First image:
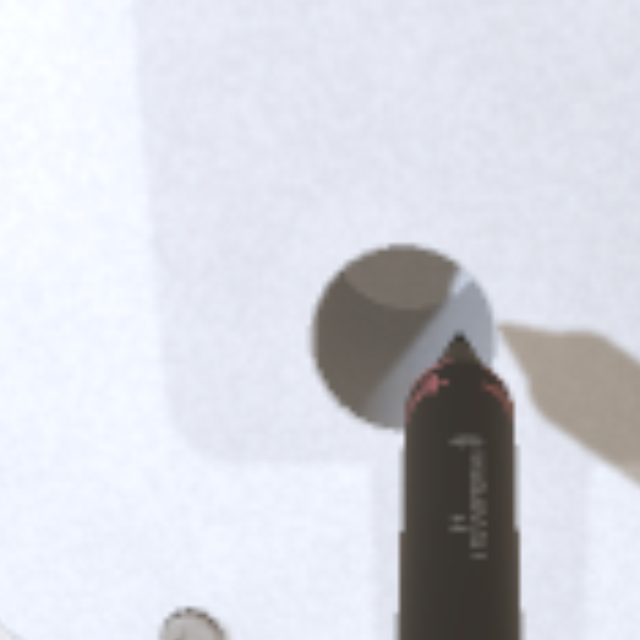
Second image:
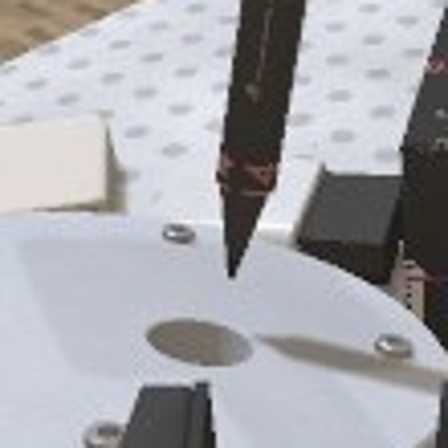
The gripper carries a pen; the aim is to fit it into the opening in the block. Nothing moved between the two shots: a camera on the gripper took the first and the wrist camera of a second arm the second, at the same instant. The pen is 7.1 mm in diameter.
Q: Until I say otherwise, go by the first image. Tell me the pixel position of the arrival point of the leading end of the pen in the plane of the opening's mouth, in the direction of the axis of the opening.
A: [459, 296]

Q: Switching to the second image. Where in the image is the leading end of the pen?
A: [231, 278]

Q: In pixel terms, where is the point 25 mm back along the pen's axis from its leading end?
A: [262, 72]

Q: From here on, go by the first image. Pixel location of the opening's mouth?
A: [404, 342]

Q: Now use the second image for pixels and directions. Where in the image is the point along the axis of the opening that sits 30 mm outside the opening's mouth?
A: [237, 93]

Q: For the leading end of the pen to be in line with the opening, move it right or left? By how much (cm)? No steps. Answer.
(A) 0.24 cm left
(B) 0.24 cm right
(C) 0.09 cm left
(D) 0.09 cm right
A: A

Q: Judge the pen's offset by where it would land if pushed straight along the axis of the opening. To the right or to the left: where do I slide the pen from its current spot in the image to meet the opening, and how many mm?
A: To the left, 2.4 mm

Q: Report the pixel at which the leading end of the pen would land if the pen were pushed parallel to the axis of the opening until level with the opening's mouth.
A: [223, 329]

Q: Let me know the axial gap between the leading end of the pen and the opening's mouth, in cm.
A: 0.68 cm

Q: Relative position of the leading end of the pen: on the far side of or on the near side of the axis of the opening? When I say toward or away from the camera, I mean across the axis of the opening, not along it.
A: far side

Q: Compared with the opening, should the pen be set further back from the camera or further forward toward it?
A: Further forward

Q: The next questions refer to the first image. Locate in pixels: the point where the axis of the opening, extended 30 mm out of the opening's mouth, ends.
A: [397, 544]

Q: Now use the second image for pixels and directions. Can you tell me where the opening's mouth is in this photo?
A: [201, 340]

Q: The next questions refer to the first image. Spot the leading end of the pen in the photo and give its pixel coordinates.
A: [459, 337]
